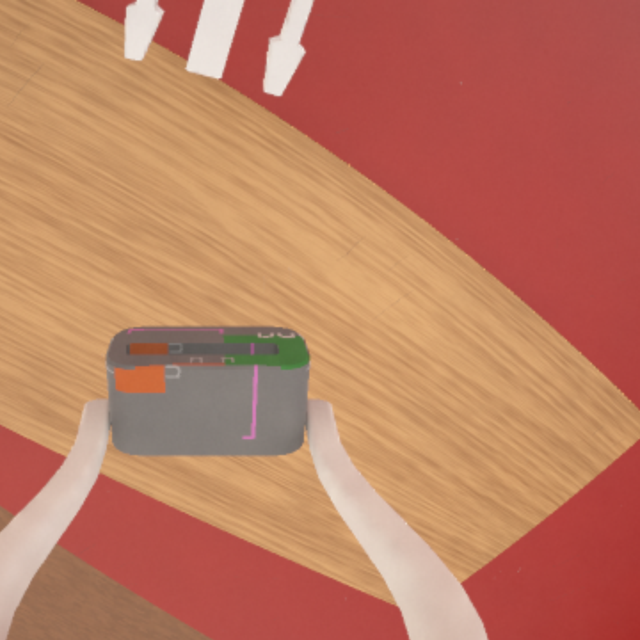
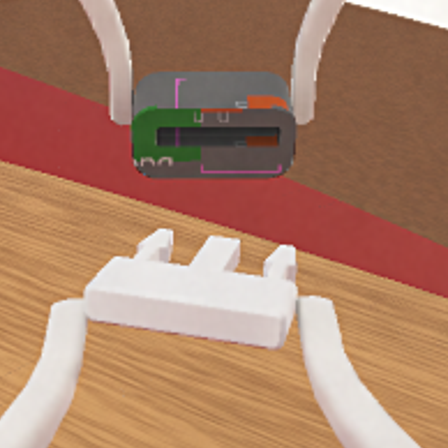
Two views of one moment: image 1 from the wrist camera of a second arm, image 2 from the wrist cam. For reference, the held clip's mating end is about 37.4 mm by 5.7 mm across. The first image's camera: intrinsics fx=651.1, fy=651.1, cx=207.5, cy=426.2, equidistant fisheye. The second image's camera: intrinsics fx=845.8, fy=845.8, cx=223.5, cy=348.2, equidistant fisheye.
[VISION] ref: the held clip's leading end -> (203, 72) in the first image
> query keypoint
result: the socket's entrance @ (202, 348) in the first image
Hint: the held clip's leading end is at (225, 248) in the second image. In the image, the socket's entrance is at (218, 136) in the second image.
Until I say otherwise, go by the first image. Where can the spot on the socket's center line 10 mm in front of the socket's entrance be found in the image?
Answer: (201, 311)

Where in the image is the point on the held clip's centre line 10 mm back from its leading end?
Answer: (215, 29)

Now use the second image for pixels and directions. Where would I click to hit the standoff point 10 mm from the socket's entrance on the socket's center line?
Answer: (219, 152)

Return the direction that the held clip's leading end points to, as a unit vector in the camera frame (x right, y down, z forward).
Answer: [0.21, -0.44, 0.87]

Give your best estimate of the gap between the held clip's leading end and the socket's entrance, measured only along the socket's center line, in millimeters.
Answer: 67.8

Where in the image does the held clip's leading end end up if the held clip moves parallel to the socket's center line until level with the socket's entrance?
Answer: (216, 116)

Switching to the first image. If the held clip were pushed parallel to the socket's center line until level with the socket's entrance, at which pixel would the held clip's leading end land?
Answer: (204, 360)

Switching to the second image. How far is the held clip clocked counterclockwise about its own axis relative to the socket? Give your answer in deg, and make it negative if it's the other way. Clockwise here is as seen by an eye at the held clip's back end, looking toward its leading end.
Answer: -1

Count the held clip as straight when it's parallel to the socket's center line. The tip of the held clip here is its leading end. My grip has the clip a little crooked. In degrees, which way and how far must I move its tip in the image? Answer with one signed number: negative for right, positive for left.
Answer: 13°

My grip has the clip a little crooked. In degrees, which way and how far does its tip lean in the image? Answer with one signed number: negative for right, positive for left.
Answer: -13°

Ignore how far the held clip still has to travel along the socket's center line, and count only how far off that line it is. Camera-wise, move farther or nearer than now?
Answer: Farther

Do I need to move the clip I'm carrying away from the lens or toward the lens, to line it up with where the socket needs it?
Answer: I need to move it away from the lens.

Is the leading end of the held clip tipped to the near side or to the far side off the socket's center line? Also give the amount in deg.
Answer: 18 degrees to the far side

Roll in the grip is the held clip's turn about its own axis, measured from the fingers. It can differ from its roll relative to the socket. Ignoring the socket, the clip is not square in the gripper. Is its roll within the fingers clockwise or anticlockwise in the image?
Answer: Clockwise

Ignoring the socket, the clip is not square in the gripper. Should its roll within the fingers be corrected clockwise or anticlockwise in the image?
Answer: Anticlockwise

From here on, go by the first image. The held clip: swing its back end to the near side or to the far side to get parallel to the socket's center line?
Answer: far side
